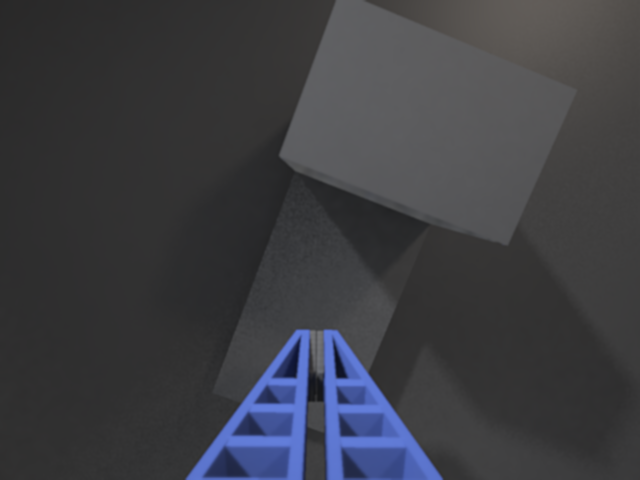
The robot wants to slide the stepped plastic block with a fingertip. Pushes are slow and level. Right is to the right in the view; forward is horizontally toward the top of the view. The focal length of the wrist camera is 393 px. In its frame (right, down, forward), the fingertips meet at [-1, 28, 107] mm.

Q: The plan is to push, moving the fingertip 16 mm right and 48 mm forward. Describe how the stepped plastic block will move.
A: It slides along with almost no turn.

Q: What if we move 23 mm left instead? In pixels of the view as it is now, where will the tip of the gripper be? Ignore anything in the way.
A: [233, 344]

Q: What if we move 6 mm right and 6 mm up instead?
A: [339, 353]

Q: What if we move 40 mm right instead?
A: [462, 343]

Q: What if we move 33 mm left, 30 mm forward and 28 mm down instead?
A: [218, 227]
